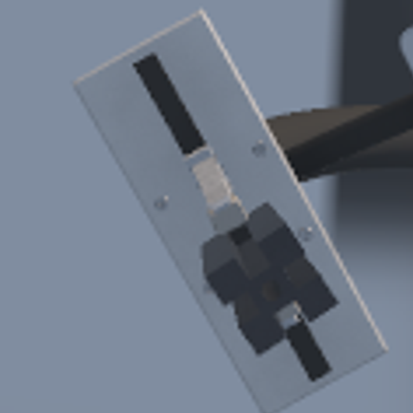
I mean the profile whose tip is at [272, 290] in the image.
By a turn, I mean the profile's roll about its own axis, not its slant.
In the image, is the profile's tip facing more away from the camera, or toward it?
Toward

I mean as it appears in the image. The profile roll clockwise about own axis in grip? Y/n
No
